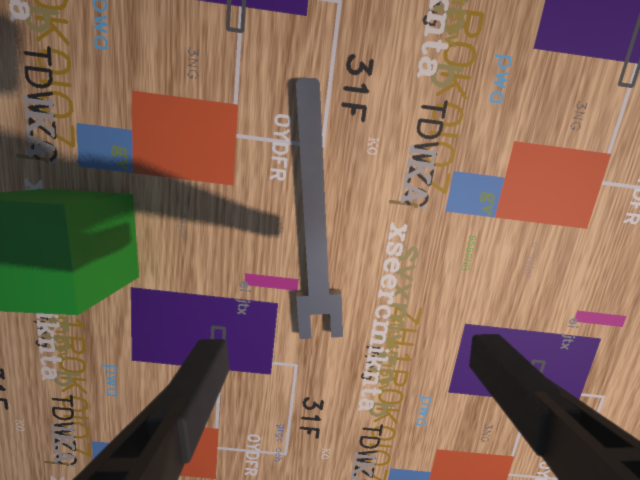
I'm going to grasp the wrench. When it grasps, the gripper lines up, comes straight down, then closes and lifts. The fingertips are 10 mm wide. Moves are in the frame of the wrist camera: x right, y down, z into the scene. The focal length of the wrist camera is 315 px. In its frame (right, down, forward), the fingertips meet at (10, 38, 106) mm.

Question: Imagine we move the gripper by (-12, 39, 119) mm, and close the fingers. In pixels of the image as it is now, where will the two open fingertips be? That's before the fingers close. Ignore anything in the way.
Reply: (260, 349) and (373, 347)

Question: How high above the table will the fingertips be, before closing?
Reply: 8 mm

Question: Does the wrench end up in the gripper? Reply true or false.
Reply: false

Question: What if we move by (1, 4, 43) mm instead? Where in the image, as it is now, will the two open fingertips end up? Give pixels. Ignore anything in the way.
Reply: (256, 331) and (428, 328)

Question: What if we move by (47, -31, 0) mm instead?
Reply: (368, 263) and (609, 259)
